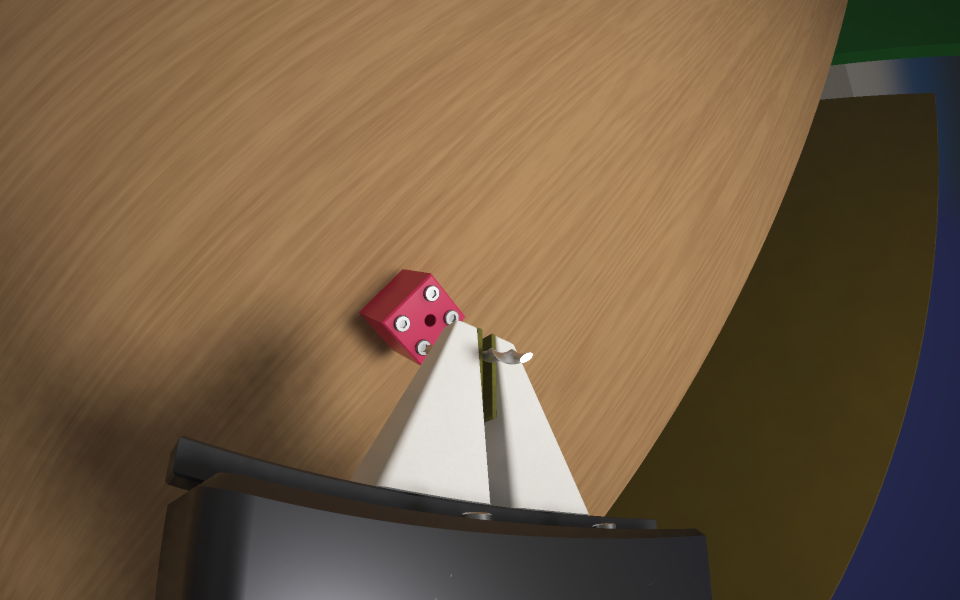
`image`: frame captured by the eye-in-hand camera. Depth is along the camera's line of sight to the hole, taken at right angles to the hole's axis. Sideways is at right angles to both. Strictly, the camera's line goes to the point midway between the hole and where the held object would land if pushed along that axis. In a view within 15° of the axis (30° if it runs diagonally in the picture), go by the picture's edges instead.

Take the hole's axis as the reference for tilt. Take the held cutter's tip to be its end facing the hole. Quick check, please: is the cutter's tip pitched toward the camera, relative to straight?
No

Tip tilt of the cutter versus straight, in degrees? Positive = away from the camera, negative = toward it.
+7.2°

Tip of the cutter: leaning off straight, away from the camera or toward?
Away

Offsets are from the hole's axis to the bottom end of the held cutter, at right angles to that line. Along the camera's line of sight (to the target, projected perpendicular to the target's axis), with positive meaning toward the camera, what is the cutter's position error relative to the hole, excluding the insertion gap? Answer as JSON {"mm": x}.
{"mm": 19.0}

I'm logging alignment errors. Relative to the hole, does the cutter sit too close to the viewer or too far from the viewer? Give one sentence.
It sits too close to the viewer.

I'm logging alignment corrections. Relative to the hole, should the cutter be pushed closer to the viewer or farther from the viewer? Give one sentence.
It should be pushed farther from the viewer.

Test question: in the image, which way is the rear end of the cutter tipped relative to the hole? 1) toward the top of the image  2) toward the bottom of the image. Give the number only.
1

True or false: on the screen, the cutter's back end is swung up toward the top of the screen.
True

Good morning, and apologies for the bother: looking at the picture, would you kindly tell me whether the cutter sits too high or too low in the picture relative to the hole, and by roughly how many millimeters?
Too low, by 9.5 mm
